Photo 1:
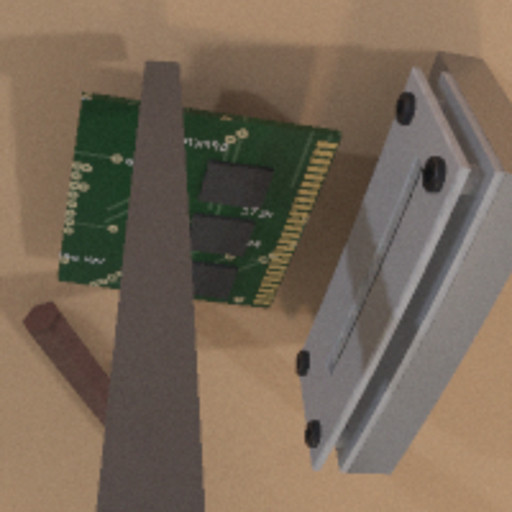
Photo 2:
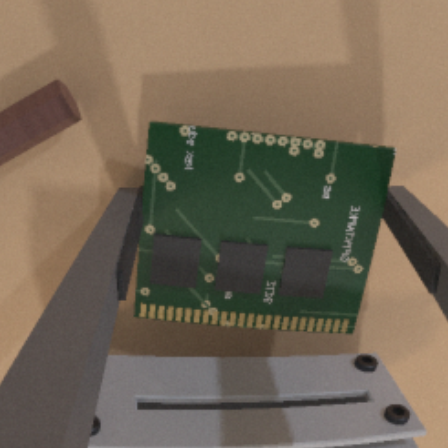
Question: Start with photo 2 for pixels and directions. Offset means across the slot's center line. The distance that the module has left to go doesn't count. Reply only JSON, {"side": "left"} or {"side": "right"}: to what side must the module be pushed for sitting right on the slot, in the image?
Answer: {"side": "right"}
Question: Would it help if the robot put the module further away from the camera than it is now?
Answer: No
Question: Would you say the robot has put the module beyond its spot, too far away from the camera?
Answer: Yes
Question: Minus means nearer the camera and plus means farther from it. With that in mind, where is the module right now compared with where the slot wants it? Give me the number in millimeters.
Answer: +13 mm
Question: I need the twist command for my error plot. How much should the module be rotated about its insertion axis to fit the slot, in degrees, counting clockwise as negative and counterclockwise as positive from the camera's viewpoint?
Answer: 8°
